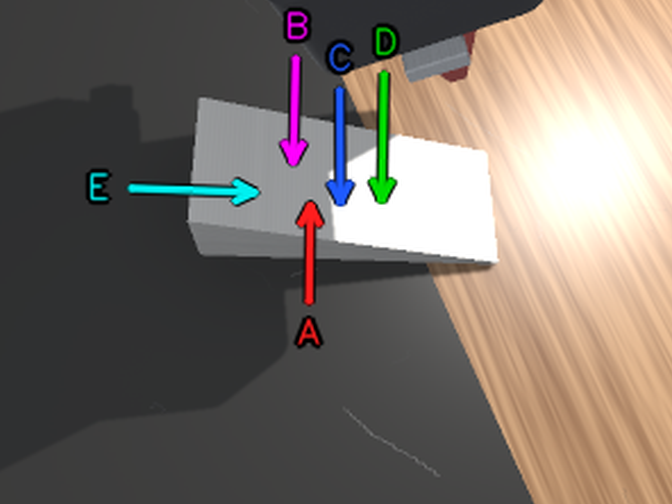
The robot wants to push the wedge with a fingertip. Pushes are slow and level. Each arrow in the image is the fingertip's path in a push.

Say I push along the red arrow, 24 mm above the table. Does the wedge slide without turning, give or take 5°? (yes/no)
yes
